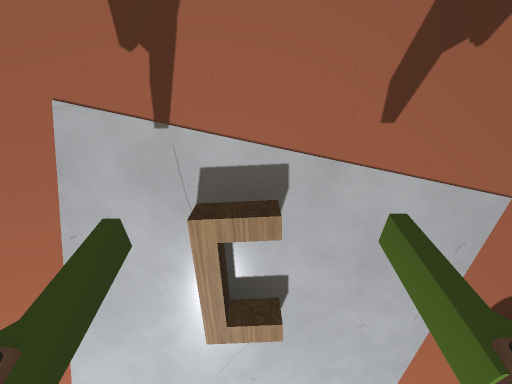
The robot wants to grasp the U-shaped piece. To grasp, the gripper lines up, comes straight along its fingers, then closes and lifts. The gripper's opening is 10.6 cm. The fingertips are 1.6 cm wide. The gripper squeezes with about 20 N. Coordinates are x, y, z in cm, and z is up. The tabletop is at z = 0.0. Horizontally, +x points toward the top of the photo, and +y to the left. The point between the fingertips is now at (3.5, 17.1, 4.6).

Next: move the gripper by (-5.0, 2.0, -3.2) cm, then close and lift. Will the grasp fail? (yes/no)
no

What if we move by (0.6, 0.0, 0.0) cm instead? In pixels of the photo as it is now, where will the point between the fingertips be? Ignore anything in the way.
(255, 216)

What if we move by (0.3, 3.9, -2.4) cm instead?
(177, 202)
